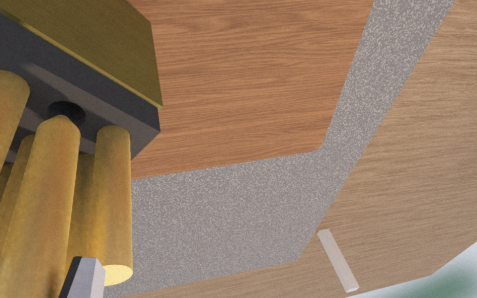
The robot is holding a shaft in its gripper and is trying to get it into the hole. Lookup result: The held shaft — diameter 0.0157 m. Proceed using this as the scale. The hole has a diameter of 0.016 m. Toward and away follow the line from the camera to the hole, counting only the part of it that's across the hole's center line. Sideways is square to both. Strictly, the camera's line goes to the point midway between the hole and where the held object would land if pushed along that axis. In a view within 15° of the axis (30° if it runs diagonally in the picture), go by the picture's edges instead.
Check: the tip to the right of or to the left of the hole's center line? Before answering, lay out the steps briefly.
Tip at (61, 120), hole at (66, 115)
Gap along the axis ≈ 6.9 mm
Pushed straight in, it lands at (63, 111)
Its miss has a component of 3.3 px to the left
Scale that way ≈ 2.55 px/mm
Offset = 3.3 / 2.55 = 1.3 mm
=> left
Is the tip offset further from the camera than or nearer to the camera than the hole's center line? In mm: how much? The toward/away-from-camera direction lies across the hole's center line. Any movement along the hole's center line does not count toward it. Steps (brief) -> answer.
Tip at (61, 120), hole at (66, 115)
Gap along the axis ≈ 6.9 mm
Pushed straight in, it lands at (63, 111)
Its miss has a component of 4.2 px nearer to the camera
Scale that way ≈ 1.71 px/mm
Offset = 4.2 / 1.71 = 2.5 mm
=> nearer, 2.5 mm
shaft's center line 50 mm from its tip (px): (43, 213)
